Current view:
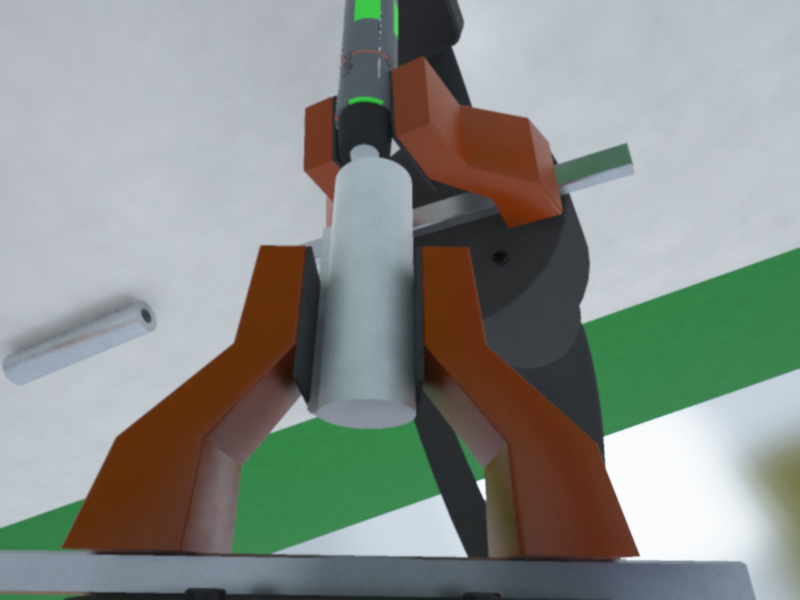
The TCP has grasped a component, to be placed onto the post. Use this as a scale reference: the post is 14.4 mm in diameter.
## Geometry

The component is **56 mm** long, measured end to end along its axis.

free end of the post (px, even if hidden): (363, 177)
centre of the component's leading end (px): (373, 184)
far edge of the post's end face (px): (363, 183)
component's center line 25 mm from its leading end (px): (371, 272)
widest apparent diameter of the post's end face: 18 px
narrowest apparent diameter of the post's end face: 12 px
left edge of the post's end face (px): (354, 177)
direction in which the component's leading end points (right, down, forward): [0.01, -0.87, 0.50]
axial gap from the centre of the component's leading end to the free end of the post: 3.1 mm
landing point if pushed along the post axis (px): (374, 174)
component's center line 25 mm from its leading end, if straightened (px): (370, 273)
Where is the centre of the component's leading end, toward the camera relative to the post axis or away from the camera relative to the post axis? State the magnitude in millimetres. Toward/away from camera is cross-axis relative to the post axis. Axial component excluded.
toward, 1.4 mm
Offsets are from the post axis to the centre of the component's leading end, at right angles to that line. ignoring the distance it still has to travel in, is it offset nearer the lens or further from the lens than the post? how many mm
nearer the lens, 1.4 mm
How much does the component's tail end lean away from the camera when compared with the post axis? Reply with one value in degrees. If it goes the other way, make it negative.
-1
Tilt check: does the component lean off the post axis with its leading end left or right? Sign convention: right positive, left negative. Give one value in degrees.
0
